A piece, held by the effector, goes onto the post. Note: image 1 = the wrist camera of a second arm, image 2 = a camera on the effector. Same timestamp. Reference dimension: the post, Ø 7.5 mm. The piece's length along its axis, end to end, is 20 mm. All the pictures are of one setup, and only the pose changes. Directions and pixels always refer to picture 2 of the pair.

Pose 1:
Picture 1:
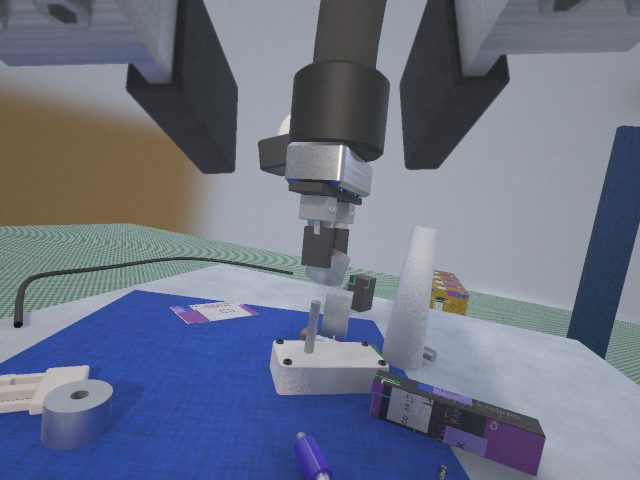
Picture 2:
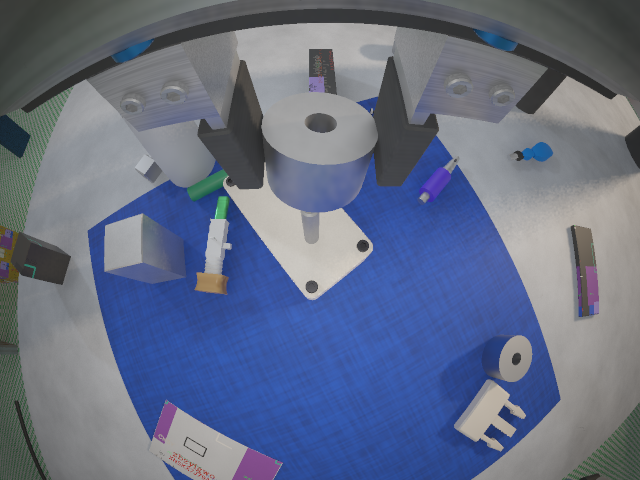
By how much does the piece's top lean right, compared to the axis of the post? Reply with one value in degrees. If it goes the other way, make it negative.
4
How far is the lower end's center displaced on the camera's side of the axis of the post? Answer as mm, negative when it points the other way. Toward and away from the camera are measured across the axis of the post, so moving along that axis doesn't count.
-3
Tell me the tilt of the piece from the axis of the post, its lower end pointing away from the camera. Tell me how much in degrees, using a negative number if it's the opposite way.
-11

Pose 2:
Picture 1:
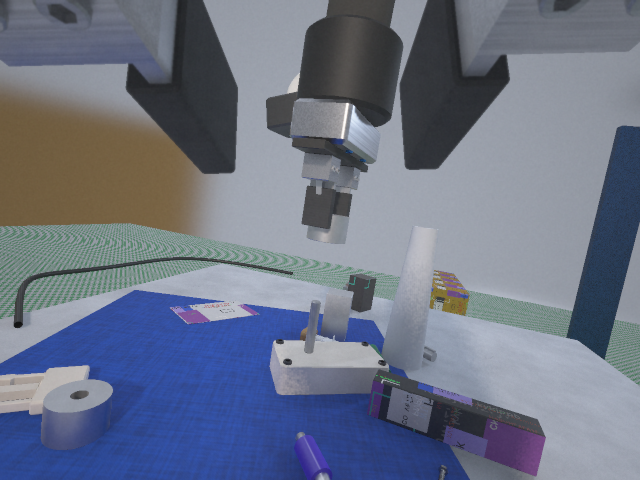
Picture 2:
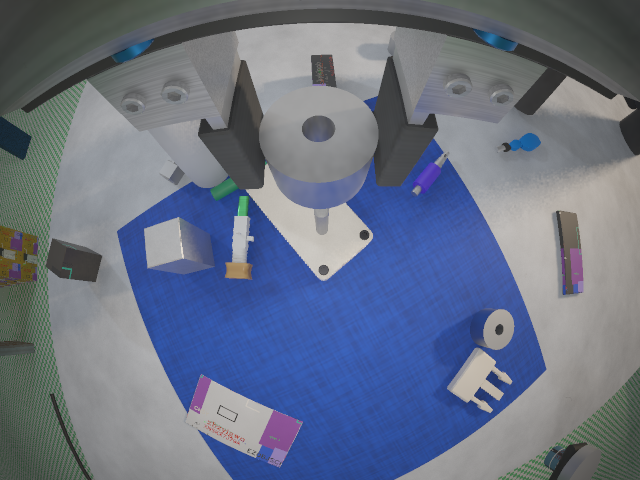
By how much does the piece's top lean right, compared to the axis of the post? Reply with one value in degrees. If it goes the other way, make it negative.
0
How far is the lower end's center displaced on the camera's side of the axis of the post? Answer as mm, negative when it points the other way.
0
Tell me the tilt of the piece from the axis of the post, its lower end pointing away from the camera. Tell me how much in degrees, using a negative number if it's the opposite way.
0
